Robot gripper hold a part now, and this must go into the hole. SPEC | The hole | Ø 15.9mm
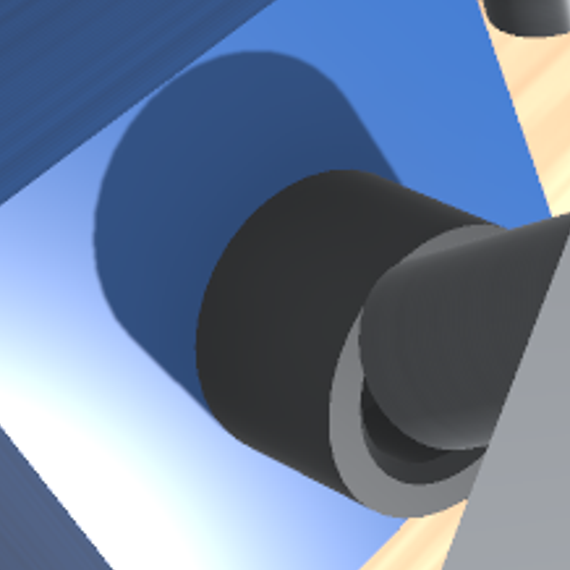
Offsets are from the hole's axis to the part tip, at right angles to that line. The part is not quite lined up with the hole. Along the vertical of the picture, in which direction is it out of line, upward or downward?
Upward
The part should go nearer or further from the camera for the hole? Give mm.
Further, 15.0 mm.
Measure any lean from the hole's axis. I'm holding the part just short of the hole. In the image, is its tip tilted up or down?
Down
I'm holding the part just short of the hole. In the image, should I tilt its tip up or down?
Up
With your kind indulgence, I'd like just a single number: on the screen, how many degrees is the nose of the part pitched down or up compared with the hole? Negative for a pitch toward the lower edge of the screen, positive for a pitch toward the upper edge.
-23°
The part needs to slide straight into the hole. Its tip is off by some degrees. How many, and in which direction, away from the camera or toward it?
20 degrees, away from the camera.
